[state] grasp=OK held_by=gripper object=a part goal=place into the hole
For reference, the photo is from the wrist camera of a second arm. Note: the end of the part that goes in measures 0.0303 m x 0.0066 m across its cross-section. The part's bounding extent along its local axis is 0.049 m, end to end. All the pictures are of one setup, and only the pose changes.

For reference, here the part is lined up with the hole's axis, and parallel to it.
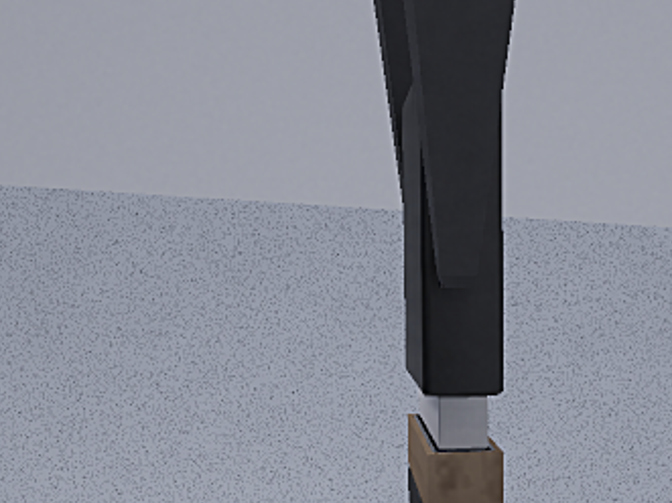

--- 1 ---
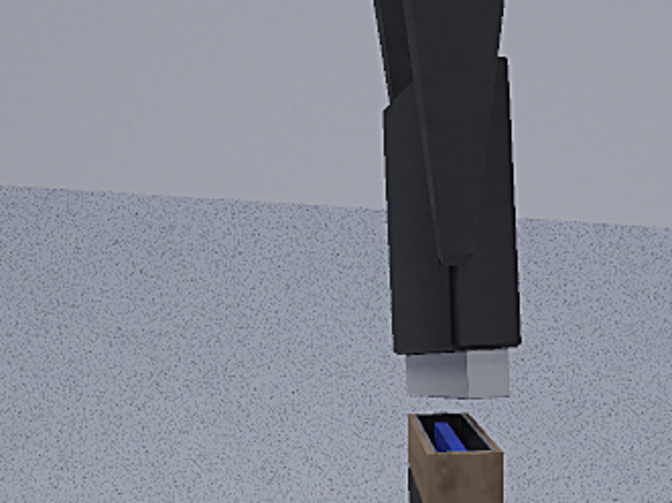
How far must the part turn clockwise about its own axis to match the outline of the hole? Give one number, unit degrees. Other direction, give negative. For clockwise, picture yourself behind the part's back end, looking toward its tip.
13
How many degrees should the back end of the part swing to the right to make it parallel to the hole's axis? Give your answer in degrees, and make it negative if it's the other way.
2
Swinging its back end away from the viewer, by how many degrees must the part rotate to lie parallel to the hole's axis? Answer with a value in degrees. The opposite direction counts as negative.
-6
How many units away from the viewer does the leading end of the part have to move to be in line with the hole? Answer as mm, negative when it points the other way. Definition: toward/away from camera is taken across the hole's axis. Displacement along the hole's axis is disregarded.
-10.0
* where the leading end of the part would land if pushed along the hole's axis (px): (454, 419)
